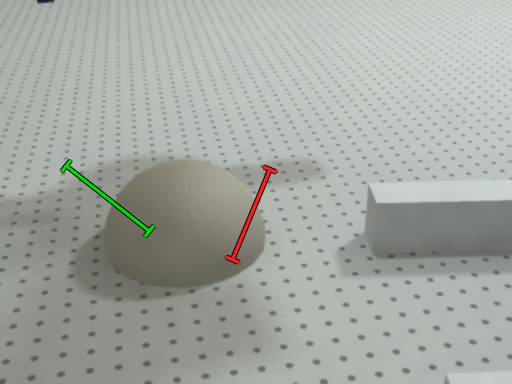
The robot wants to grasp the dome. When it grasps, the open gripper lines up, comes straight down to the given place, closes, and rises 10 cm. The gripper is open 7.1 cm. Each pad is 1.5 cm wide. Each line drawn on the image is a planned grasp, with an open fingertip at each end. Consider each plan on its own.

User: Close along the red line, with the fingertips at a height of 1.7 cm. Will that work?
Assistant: No

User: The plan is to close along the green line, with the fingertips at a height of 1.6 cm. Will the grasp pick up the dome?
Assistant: No

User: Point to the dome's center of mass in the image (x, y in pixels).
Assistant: [183, 213]
